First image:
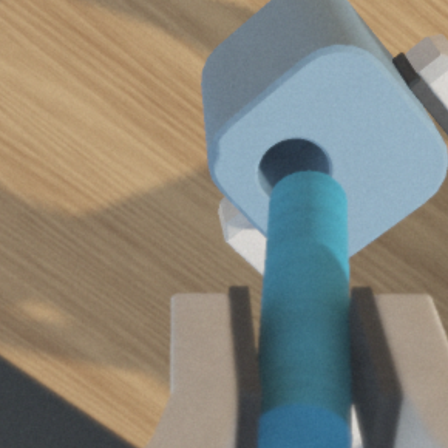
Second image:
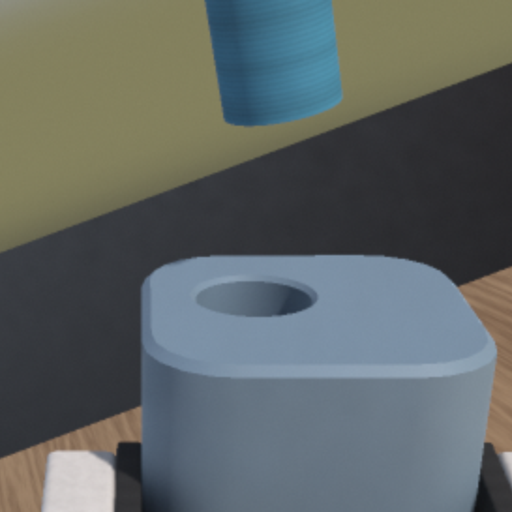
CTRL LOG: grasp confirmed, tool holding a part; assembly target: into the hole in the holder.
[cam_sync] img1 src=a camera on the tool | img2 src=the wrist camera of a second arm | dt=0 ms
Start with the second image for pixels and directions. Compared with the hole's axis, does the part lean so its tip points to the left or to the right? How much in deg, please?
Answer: 11 deg right
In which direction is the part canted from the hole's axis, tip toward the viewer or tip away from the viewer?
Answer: away
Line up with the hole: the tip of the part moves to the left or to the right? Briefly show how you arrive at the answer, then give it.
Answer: Tip at (282, 107), hole at (253, 294)
Gap along the axis ≈ 16.1 mm
Pushed straight in, it lands at (272, 287)
Its miss has a component of 18.6 px to the right
Scale that way ≈ 11.08 px/mm
Offset = 18.6 / 11.08 = 1.7 mm
Answer: left
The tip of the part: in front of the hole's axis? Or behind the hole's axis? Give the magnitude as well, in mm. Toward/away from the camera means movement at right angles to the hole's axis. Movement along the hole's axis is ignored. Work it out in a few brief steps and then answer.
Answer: The second image: tip at (282, 107), hole at (253, 294)
The first image: tip at (308, 203), hole at (293, 173)
Let g be the gap along the axis, d the offset away from the second image's camera, and s the offset to the right in the second image
s ≈ 1.7 mm
In the second image it looks 16.0 mm out along the axis: 0.94 g + 0.33 d = 16.0
In the first image it looks 4.4 mm out along the axis: 0.43 g - 0.85 d - 0.3 s = 4.4
Solving: g = 16.2 mm, d = 2.4 mm
Answer: 2.4 mm behind
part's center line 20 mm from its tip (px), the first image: (305, 301)
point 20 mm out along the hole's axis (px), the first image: (310, 236)
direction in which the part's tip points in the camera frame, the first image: [0.13, -0.64, 0.76]
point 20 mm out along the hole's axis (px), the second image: (264, 64)
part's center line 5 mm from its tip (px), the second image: (274, 47)
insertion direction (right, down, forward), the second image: [0.01, 0.89, 0.46]
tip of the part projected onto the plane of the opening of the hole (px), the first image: (294, 154)
